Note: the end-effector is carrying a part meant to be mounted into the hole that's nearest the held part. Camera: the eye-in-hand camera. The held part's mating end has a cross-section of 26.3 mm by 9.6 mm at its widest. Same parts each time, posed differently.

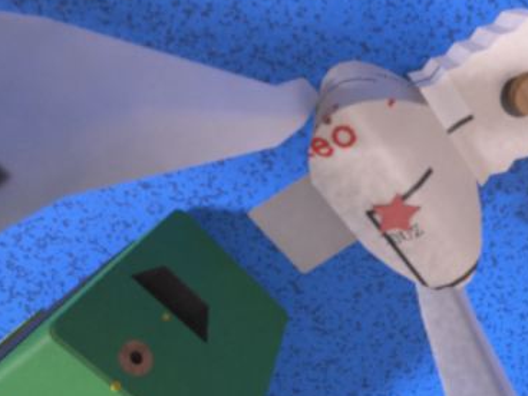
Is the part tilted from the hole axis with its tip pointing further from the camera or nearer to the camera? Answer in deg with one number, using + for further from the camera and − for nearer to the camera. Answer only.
-1.3
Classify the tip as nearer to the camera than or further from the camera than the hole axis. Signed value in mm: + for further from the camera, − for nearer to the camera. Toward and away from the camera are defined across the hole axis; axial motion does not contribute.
-7
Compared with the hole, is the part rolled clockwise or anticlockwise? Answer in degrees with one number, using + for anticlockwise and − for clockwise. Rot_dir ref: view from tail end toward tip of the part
+7.2
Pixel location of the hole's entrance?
(178, 297)

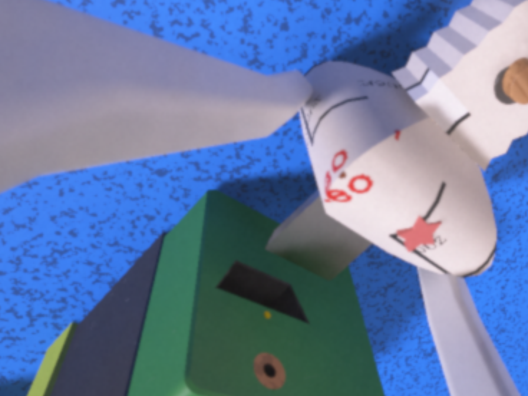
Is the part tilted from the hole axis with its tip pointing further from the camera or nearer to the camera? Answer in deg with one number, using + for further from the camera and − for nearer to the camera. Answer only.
-1.3
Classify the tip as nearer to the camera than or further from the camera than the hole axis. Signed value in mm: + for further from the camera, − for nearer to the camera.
+6
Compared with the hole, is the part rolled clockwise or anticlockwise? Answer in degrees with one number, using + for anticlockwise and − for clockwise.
+2.2
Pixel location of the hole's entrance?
(265, 289)

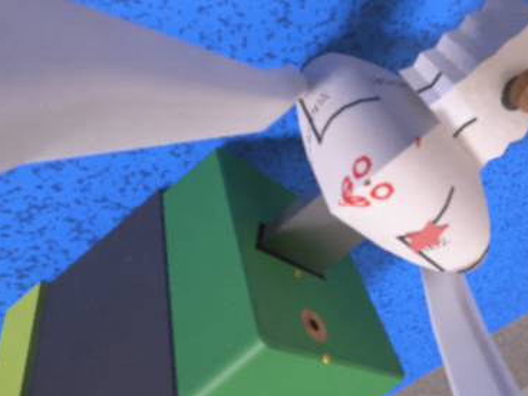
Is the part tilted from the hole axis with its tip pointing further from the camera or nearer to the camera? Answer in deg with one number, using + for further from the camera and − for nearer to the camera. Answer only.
+0.6
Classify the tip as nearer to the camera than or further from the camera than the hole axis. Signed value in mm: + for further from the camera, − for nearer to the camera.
-1
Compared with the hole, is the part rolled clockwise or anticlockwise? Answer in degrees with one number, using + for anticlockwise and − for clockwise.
-2.1
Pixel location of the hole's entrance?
(288, 249)

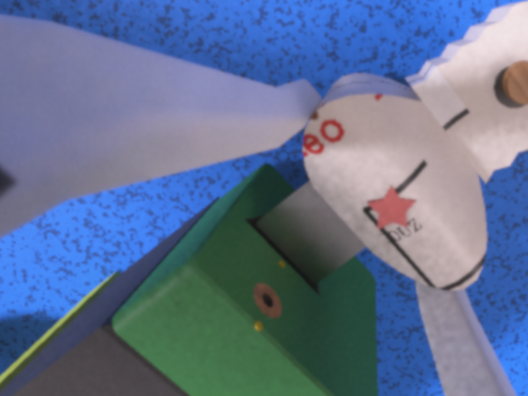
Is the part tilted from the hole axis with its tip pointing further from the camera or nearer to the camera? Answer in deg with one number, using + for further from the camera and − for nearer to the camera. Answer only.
0.0
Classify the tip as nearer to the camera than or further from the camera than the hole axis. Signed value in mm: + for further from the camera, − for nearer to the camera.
0
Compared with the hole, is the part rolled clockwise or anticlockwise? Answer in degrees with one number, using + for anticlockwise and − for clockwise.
0.0
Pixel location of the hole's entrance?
(287, 247)

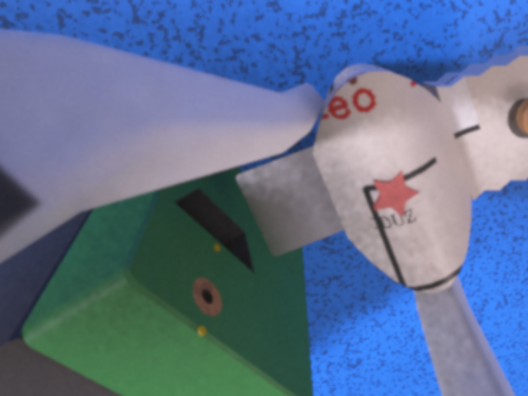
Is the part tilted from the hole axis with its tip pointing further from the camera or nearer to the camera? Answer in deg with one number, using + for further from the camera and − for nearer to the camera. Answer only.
-5.6
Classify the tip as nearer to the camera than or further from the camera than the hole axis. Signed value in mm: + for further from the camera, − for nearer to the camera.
+2
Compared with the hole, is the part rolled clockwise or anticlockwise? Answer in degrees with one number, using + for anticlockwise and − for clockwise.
-17.1
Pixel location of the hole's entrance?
(220, 225)

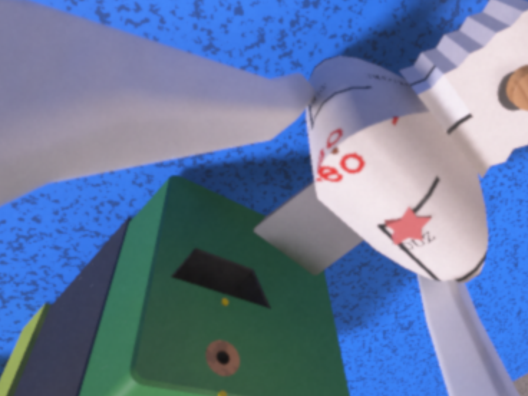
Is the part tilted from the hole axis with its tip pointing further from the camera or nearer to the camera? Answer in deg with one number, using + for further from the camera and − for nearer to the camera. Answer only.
-5.4
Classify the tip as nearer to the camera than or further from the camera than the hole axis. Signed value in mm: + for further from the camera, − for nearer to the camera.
+4
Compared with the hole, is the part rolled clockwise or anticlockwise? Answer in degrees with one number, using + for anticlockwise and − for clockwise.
-6.4
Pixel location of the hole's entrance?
(225, 275)

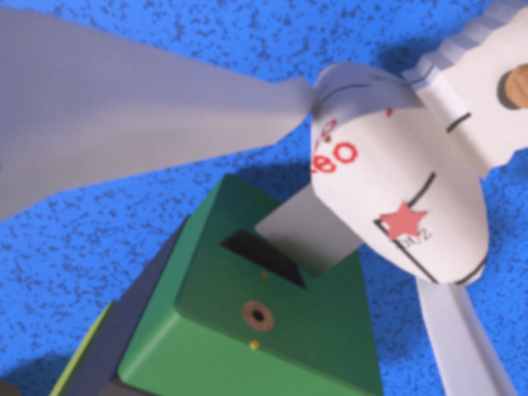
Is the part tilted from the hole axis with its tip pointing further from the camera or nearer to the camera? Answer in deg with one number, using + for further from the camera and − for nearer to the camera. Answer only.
-2.8
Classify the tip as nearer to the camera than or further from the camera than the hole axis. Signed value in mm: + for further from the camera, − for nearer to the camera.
-6
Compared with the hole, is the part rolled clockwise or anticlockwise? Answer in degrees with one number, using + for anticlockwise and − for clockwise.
+0.9
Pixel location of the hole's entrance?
(266, 255)

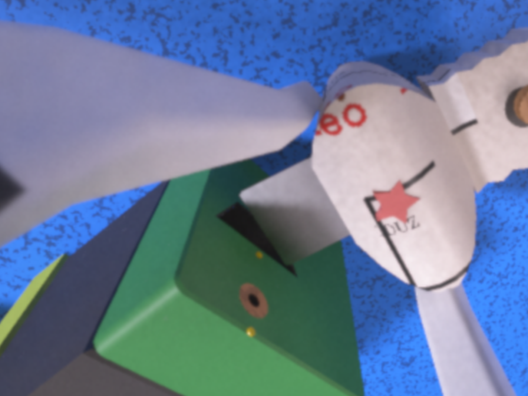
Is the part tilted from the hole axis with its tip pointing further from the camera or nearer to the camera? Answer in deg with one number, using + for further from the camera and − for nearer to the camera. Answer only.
-6.0
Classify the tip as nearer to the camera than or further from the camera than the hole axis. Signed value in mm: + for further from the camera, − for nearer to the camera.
-3
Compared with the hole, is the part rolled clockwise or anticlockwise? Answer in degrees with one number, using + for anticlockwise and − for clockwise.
-10.9
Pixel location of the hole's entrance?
(260, 234)
